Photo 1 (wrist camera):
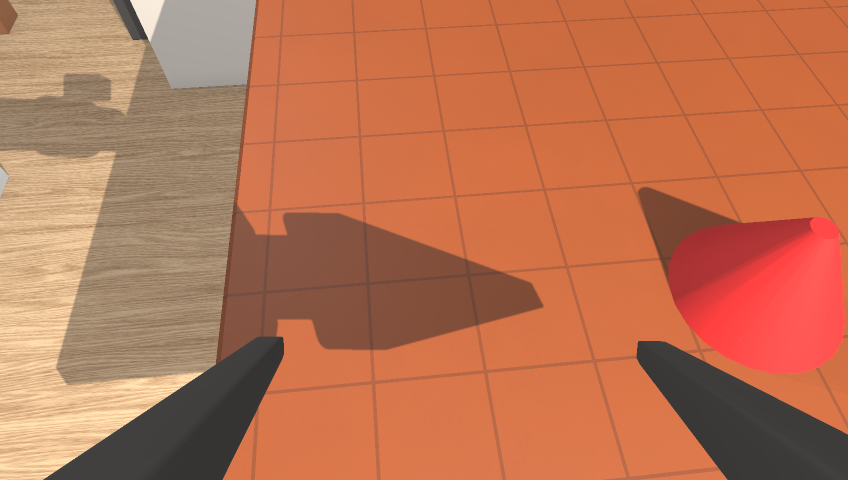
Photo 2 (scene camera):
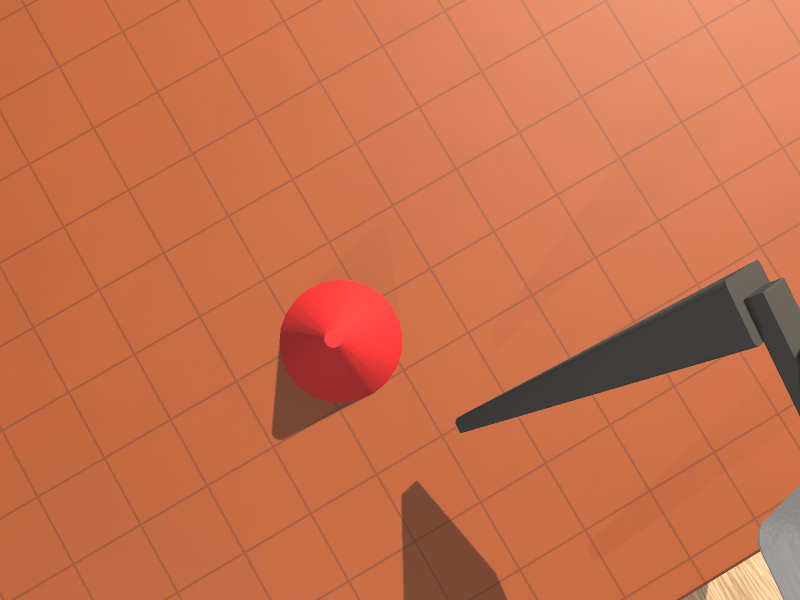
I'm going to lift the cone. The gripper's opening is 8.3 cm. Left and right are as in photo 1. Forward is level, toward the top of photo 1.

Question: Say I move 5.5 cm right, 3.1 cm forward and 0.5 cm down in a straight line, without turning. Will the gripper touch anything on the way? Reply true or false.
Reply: true
